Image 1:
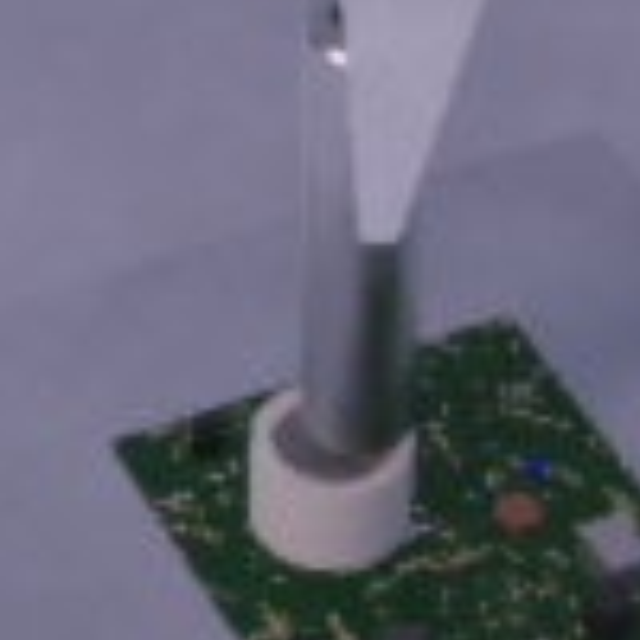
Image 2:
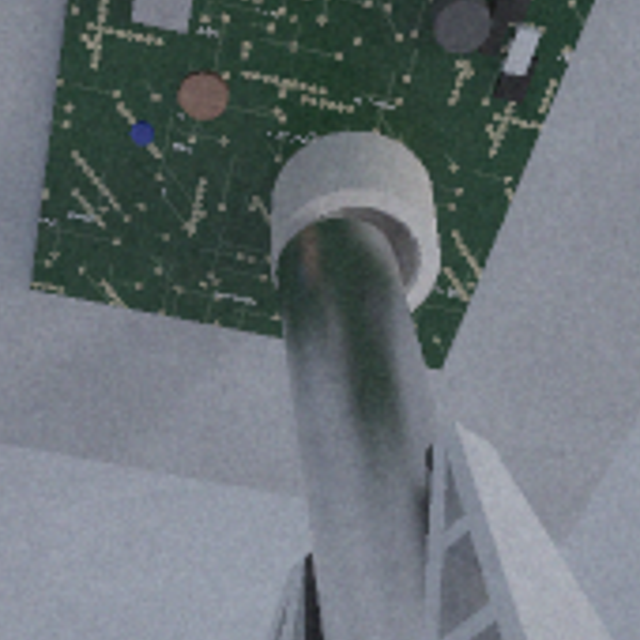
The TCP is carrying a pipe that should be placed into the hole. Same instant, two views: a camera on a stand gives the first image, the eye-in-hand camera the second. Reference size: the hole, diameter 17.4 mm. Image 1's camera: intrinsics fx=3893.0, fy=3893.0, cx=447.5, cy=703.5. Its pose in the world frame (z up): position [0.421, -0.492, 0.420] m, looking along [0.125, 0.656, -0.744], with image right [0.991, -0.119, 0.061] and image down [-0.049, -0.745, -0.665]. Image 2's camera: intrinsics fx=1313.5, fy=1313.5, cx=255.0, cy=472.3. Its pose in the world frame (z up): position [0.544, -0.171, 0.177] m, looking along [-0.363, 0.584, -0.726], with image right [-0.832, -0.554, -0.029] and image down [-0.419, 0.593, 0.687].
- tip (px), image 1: (358, 412)
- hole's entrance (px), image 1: (333, 437)
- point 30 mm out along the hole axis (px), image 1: (341, 284)
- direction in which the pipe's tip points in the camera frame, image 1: [-0.03, 0.59, 0.81]
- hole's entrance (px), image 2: (354, 263)
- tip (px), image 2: (336, 271)
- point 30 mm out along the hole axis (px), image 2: (361, 400)
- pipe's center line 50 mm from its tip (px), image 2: (384, 514)
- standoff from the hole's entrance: 4.9 mm
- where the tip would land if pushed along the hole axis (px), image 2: (335, 251)
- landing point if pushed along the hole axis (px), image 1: (356, 436)

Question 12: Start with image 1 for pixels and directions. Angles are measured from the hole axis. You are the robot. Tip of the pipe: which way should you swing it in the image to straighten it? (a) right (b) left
b

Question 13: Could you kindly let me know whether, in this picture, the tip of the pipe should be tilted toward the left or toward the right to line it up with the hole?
The tip should be tilted toward the left.

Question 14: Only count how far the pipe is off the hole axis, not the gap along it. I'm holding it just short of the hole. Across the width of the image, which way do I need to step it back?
To the left.

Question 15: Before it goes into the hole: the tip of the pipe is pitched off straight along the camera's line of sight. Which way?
Away from the lens

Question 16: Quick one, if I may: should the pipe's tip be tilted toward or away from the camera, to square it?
Toward

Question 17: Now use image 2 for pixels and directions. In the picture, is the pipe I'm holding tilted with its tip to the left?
Yes

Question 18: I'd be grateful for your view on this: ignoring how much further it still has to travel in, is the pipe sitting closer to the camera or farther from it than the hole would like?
closer

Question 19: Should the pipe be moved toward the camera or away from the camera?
away from the camera
